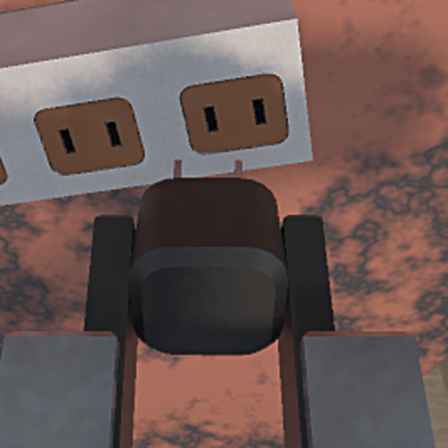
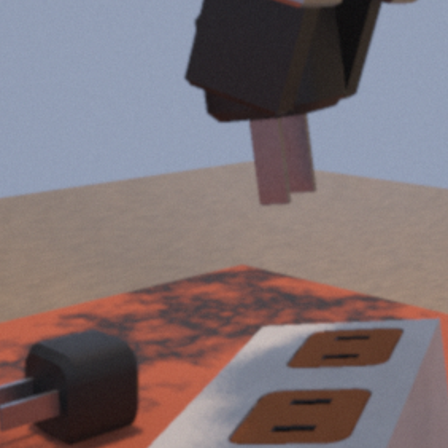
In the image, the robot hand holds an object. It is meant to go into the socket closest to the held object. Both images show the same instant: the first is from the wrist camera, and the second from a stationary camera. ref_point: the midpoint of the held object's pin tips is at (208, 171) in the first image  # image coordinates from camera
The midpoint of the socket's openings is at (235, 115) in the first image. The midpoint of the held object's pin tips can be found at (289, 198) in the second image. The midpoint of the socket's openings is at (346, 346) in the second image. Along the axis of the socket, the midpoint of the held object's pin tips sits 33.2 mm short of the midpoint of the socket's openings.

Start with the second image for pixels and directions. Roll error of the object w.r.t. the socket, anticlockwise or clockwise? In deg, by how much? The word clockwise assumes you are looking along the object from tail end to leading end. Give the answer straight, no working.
10° clockwise

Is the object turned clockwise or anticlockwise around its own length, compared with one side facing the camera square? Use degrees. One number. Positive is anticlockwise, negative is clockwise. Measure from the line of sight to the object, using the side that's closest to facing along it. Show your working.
Across its leading end, its midline runs from (275, 199) to (303, 198)
Square to the camera, that would run from (273, 200) to (304, 196)
So it's rolled about 26° clockwise
Answer: -26

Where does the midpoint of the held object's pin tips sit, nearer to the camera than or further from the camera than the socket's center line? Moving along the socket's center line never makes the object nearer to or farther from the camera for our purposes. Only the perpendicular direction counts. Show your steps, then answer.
The second image: leading end at (289, 198), socket at (346, 346)
The first image: leading end at (208, 171), socket at (235, 115)
Let g be the gap along the axis, d the offset away from the second image's camera, and s the offset to the right in the second image
s ≈ -8.0 mm
In the second image it looks 30.6 mm out along the axis: 0.96 g + 0.28 d + 0.01 s = 30.6
In the first image it looks -6.6 mm across the axis (right is positive): 0.94 d + 0.34 s = -6.6
Solving: g = 33.2 mm, d = -4.1 mm
Answer: Nearer

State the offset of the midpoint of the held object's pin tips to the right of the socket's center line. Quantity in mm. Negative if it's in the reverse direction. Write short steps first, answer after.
Leading end at (289, 198), socket at (346, 346)
Gap along the axis ≈ 33.2 mm
Pushed straight in, it lands at (309, 356)
Its miss has a component of 38.3 px to the left
Scale that way ≈ 4.8 px/mm
Offset = 38.3 / 4.8 = 8.0 mm
Answer: -8.0

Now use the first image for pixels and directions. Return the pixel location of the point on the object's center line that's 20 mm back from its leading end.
(208, 231)

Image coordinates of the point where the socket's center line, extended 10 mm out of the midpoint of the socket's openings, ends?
(236, 136)

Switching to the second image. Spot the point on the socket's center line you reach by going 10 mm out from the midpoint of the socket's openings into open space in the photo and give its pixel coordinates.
(340, 300)

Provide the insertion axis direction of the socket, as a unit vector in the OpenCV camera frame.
[0.13, 0.99, 0.08]

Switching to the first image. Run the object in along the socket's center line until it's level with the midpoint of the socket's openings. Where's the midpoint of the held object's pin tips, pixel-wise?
(208, 96)

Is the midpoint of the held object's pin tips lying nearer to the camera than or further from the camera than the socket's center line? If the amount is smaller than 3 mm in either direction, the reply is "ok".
Nearer

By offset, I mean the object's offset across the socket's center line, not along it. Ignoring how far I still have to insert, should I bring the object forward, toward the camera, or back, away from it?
I should bring it back.
